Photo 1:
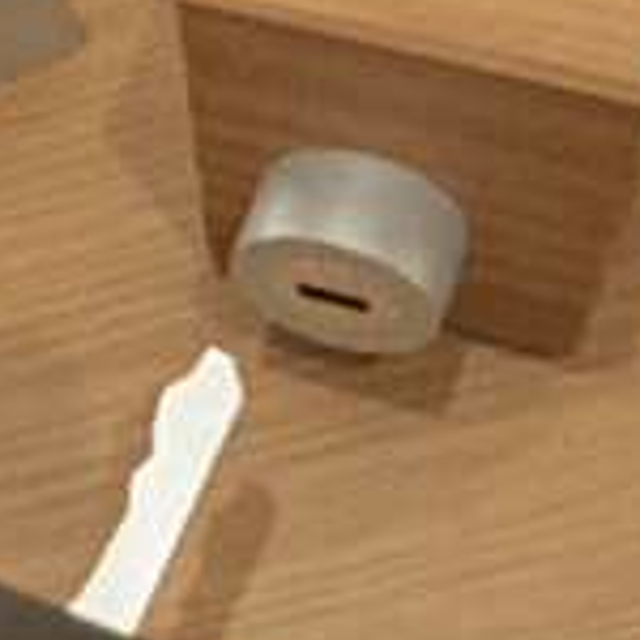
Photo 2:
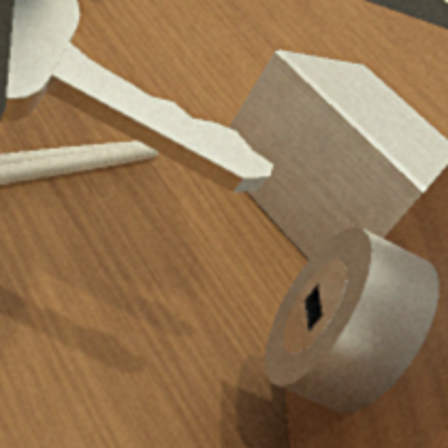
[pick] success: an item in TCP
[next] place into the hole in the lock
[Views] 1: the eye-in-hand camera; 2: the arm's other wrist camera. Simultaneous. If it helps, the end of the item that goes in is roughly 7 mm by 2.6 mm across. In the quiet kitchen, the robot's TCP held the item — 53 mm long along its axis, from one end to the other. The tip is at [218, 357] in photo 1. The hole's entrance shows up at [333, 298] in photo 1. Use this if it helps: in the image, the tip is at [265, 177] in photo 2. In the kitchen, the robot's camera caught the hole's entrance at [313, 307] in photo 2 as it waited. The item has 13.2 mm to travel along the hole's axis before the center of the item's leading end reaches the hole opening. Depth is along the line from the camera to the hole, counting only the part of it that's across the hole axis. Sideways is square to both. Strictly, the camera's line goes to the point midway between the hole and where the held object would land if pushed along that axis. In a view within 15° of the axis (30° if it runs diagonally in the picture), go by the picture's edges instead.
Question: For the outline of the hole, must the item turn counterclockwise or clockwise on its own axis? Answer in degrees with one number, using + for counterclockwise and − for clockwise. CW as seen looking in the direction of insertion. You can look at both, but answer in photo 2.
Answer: 17

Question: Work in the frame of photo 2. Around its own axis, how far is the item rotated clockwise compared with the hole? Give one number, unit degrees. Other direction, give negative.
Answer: 17

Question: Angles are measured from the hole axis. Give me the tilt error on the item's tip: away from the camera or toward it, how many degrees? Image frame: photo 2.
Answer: Toward the camera, 4°

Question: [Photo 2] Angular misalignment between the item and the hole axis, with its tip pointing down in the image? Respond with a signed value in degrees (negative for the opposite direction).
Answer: 2

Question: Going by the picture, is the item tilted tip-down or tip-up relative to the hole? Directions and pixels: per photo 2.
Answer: tip-down

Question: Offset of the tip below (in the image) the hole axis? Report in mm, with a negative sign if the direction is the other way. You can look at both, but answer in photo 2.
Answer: -11.4

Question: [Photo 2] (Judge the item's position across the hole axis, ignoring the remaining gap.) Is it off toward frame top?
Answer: Yes
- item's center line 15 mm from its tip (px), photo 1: [151, 497]
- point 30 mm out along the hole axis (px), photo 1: [234, 572]
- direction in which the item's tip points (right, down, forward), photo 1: [0.42, -0.89, 0.17]
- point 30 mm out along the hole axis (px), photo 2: [105, 210]
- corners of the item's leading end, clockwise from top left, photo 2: [273, 164], [269, 176], [258, 190], [261, 179]
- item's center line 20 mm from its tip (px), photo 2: [123, 100]
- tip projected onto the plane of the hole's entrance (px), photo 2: [355, 222]
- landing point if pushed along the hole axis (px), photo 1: [264, 233]

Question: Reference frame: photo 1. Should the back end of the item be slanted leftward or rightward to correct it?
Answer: It should be slanted rightward.
